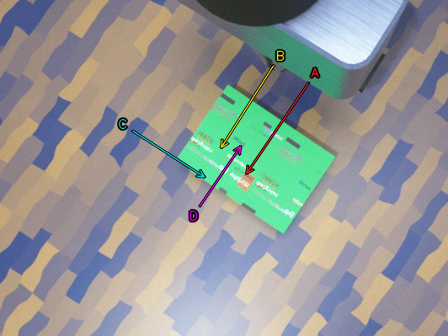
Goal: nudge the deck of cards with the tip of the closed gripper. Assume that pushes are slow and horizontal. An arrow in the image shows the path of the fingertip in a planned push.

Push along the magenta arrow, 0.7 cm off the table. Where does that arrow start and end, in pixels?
From [199, 206] to [240, 146]

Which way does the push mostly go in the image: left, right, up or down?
up

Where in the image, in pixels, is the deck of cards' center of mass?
[256, 160]

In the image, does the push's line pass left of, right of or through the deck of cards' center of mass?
Left of it

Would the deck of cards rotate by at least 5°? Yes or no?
Yes
